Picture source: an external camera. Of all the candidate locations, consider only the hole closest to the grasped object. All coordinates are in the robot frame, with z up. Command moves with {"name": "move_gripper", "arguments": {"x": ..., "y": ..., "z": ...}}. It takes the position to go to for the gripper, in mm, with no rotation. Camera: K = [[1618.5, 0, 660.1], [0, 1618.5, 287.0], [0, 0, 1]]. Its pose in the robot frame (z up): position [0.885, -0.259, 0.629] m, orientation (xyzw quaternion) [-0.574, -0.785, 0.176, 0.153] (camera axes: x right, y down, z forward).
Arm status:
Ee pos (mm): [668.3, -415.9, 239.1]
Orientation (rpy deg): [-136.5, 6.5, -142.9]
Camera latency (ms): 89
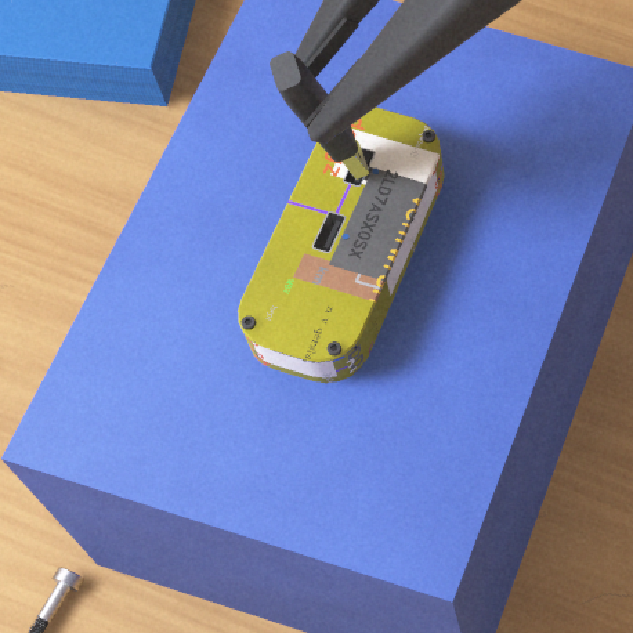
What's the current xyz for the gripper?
[668.3, -415.9, 239.1]
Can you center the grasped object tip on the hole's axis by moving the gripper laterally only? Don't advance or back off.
{"name": "move_gripper", "arguments": {"x": 668.3, "y": -415.9, "z": 239.1}}
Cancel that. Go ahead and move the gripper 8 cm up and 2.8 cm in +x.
{"name": "move_gripper", "arguments": {"x": 696.3, "y": -415.9, "z": 319.1}}
